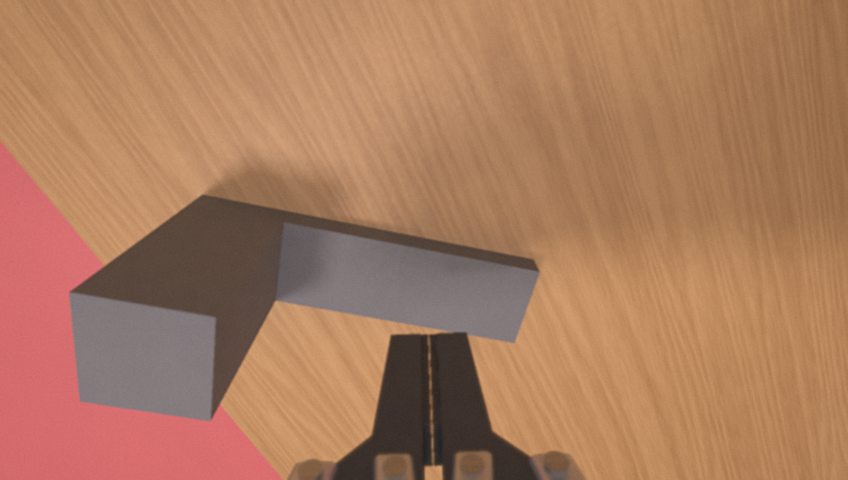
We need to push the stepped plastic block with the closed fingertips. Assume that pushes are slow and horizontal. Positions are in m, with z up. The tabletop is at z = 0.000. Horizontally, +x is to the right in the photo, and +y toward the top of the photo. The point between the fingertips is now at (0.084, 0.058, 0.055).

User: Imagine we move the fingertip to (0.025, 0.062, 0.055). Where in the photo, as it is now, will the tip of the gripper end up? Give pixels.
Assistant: (210, 342)

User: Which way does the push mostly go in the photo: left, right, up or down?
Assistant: left

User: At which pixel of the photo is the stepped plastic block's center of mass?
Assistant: (276, 285)

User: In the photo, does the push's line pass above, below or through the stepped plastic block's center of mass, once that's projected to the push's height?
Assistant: Through it

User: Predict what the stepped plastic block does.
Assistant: It slides along with almost no turn.
